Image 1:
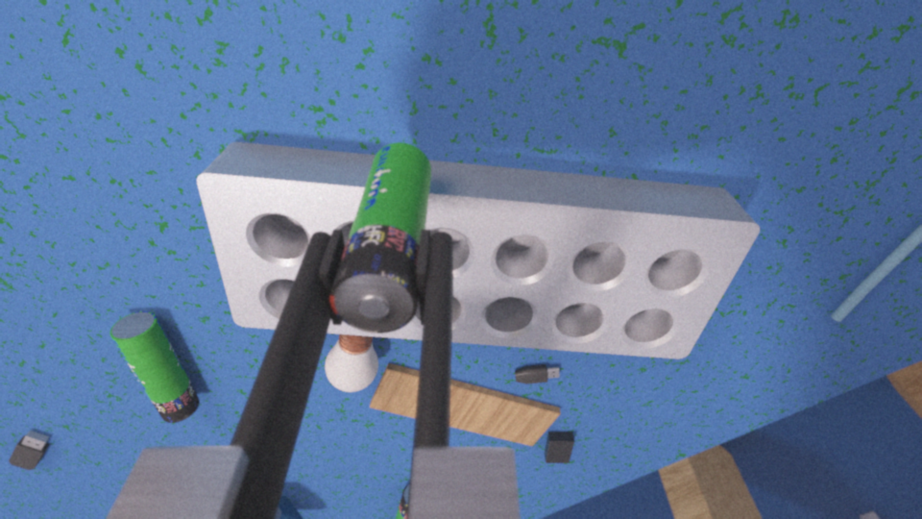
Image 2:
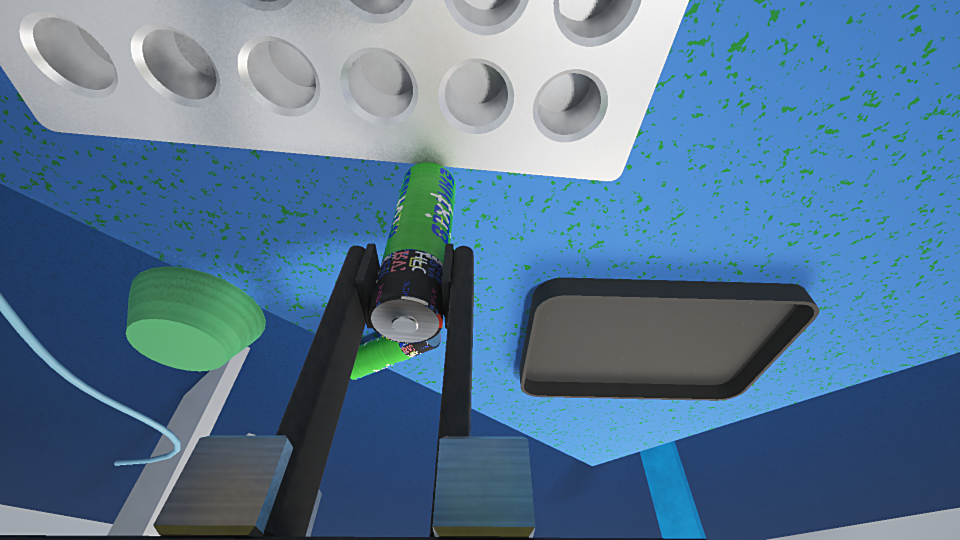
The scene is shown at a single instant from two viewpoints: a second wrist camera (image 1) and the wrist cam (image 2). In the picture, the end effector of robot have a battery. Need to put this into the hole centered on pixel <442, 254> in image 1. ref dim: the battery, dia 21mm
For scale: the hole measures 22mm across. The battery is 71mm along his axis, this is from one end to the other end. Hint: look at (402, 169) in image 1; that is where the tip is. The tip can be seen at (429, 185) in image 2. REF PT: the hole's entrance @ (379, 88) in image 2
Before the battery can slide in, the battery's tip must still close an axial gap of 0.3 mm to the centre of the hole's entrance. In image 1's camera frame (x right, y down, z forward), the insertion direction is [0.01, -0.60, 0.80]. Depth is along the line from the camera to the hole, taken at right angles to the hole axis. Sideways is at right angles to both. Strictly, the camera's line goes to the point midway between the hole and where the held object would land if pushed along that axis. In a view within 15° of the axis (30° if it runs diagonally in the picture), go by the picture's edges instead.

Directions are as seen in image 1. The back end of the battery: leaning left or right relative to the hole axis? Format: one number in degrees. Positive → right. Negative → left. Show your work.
Tip at (402, 169)
50 mm back along its center line: (384, 254)
If it were straight, that would be at (382, 251)
The difference has a component of 1.7 px right
At about 3.69 px/mm, that's 1.7 / 3.69 = 0.5 mm
Its back end leans asin(0.5 / 50) = 1° that way, so its tip points left
Final answer: 1

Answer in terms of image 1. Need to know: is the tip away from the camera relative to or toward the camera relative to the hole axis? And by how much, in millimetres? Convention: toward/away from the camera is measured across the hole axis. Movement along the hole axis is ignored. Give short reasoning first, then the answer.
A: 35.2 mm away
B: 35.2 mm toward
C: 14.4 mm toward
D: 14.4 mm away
Image 1: tip at (402, 169), hole at (442, 254)
Image 2: tip at (429, 185), hole at (379, 88)
Let g be the gap along the axis, d the offset away from image 1's camera, and s the offset to the right in image 1
s ≈ -19.4 mm
In image 1 it looks -29.4 mm out along the axis: 0.6 g + 0.8 d + 0.07 s = -29.4
In image 2 it looks 22.9 mm out along the axis: 0.42 g - 0.84 d + 0.35 s = 22.9
Solving: g = 0.2 mm, d = -35.2 mm
Final answer: B

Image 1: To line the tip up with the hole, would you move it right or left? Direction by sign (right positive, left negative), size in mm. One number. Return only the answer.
19.4
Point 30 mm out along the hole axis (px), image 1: (439, 304)
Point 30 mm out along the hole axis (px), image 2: (361, 130)
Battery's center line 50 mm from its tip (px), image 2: (414, 272)
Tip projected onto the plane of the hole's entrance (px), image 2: (429, 184)
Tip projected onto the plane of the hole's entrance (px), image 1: (402, 169)

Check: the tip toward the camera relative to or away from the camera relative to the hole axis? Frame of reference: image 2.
Away

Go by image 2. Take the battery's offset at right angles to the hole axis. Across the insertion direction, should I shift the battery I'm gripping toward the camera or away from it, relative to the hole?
I should shift it toward the camera.
